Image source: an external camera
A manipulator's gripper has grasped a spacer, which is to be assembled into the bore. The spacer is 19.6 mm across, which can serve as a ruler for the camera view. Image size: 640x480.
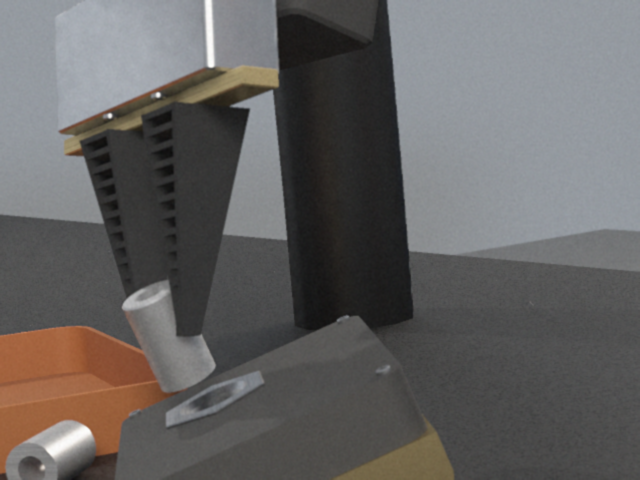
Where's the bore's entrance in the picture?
(213, 397)
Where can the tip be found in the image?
(188, 376)
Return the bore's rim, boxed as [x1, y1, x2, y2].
[186, 383, 241, 411]
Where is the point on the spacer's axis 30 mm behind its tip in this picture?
(150, 298)
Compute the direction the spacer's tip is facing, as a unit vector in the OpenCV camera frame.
[0.38, 0.88, 0.27]
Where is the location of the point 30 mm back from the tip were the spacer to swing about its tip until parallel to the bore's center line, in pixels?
(151, 295)
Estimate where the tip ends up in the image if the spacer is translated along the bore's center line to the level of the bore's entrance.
(200, 403)
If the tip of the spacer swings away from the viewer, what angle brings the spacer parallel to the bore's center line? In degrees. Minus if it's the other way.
-8
